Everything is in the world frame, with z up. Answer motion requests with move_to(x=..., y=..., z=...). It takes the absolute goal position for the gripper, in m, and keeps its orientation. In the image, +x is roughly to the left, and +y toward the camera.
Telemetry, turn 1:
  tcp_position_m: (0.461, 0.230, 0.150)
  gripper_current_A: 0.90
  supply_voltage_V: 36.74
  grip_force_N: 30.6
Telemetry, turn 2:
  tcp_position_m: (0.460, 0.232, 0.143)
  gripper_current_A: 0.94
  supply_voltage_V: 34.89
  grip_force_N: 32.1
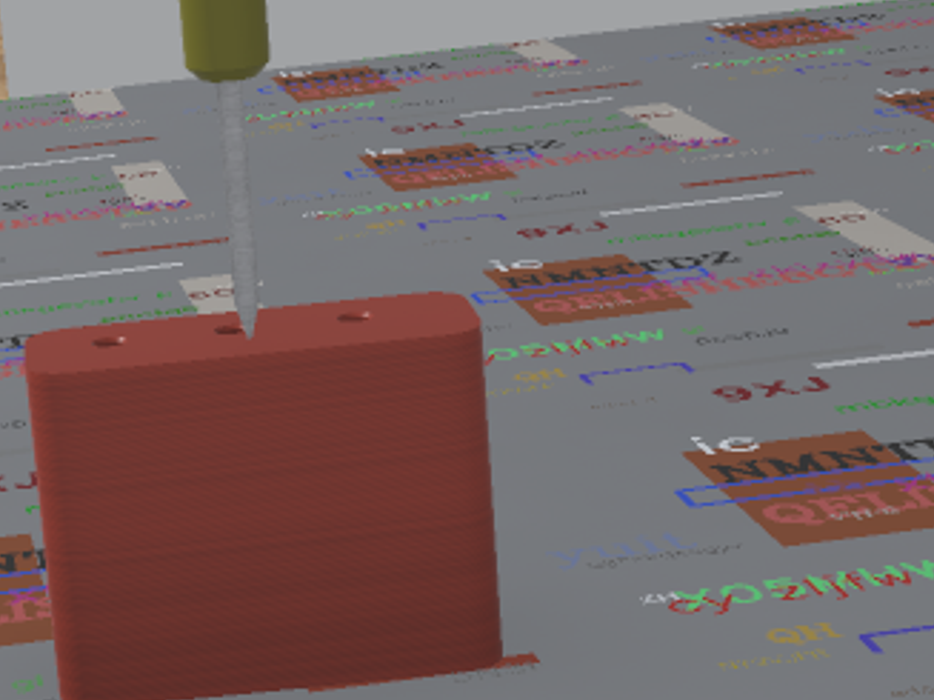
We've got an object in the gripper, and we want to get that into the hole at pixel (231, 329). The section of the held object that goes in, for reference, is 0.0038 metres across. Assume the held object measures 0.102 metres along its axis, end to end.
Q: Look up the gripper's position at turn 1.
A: (0.461, 0.230, 0.150)
